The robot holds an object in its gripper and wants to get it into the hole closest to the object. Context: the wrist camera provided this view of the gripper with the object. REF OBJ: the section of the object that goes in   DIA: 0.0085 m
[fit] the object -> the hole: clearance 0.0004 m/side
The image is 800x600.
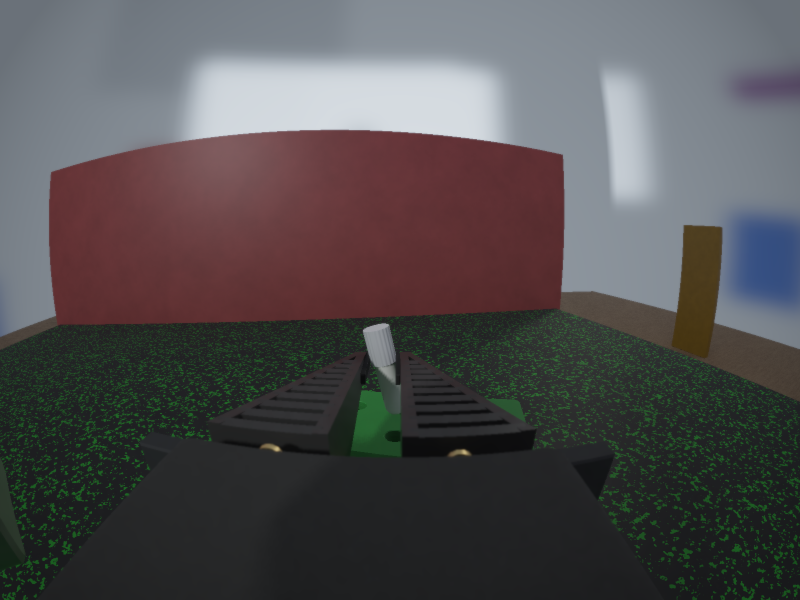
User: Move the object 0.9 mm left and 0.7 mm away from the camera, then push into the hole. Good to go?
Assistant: Not yet. Swing the object's top 12° right, pivoting on its tip. Then make that move, and push it straight in.
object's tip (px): (397, 413)
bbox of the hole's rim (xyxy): [384, 430, 405, 441]
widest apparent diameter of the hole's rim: 21 px
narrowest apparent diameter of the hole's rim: 11 px
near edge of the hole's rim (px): (394, 441)
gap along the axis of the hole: 12.3 mm
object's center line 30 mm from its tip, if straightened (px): (397, 347)
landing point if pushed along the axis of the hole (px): (397, 436)
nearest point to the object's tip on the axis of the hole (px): (394, 412)
